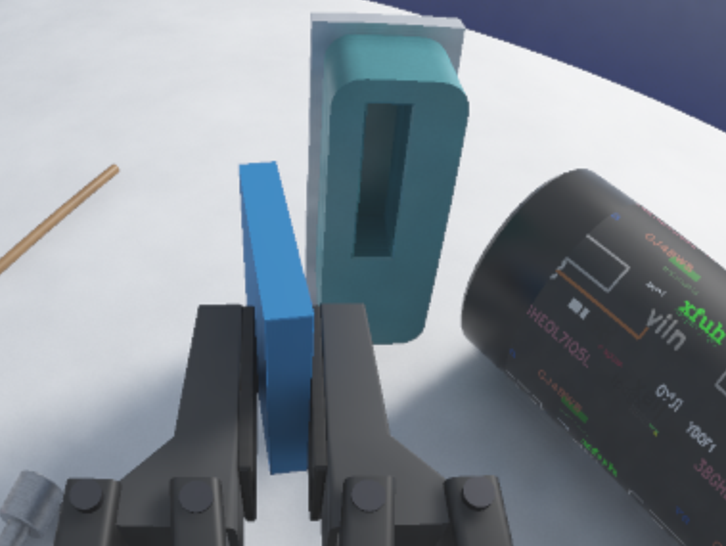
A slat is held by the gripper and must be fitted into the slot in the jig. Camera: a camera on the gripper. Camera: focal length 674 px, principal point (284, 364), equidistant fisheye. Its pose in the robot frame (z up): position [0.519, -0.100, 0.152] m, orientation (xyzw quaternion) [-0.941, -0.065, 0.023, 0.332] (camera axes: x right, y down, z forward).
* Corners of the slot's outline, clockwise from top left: (367, 104), (413, 106), (391, 258), (353, 258)

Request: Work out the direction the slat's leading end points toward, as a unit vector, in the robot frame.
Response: [-0.27, 0.96, -0.04]
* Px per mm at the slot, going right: 4.6

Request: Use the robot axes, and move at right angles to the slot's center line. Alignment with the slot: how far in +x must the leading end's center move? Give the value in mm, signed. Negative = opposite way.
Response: 26

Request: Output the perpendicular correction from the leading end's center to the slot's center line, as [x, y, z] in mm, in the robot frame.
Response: [25.6, 3.8, 1.6]
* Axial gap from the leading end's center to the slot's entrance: 18 mm
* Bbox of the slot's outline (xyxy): [353, 104, 413, 258]

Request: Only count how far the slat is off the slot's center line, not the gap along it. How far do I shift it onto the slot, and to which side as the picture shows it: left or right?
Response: 26 mm to the right

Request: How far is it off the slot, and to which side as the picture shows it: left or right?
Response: 26 mm to the left

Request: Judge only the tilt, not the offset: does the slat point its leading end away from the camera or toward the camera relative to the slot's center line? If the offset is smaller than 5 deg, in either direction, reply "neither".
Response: neither
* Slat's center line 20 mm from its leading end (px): (272, 317)
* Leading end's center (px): (260, 246)
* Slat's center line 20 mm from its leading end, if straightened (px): (258, 320)
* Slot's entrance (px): (381, 188)
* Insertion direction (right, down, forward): [-0.01, -0.78, 0.63]

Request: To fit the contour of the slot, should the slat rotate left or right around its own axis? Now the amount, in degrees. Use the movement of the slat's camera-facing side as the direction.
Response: 0 deg
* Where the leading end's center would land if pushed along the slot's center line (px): (261, 193)
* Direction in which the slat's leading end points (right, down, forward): [-0.14, -0.75, 0.65]

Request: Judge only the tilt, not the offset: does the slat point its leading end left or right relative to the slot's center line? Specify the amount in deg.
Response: 8 deg left
